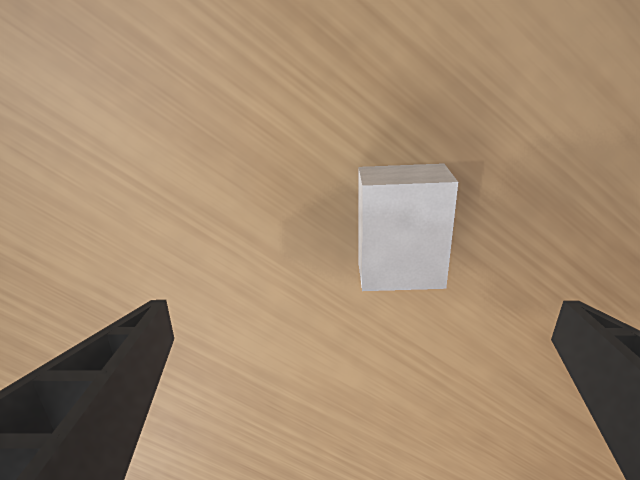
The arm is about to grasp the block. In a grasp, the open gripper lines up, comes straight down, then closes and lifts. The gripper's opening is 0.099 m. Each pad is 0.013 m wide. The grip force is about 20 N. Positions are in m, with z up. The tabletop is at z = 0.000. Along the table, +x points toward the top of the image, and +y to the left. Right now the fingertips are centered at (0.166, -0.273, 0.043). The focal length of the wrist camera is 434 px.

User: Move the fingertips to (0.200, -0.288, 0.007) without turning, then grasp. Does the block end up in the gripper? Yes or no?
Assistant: No

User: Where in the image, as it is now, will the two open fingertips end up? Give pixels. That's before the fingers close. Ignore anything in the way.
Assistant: (240, 150) and (580, 149)

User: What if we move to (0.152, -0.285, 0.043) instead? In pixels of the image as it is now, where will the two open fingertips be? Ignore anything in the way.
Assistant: (223, 360) and (588, 362)
